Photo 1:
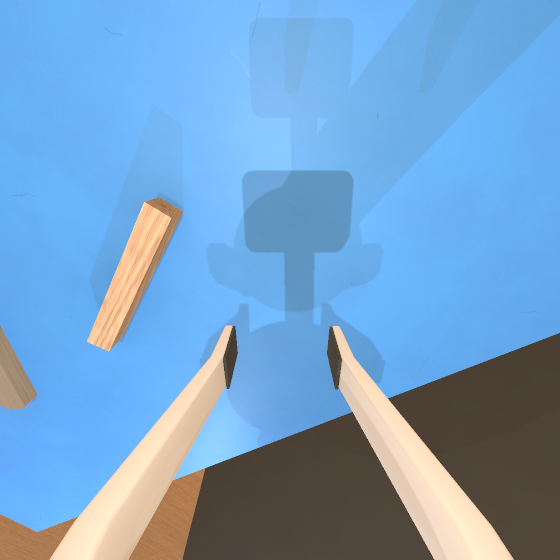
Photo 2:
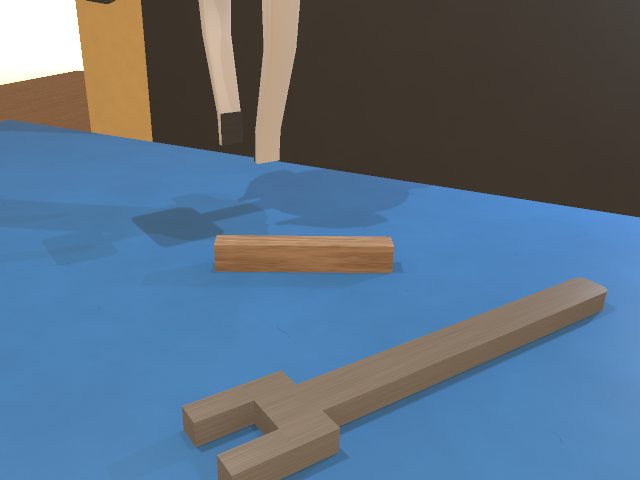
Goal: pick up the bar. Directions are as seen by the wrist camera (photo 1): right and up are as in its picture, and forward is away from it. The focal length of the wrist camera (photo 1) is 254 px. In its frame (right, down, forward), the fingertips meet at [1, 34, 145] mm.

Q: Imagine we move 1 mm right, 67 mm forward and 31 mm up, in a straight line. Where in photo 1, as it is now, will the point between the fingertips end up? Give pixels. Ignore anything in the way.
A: [282, 283]

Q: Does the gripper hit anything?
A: Yes.

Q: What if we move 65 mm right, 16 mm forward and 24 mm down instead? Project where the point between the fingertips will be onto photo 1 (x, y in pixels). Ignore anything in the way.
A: [385, 372]

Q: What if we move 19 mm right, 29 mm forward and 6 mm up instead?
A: [310, 321]

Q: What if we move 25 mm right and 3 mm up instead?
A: [325, 334]

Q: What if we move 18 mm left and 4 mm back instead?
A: [249, 341]

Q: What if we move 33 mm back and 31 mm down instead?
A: [283, 427]

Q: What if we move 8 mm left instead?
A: [268, 339]

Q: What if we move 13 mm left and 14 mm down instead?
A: [260, 364]
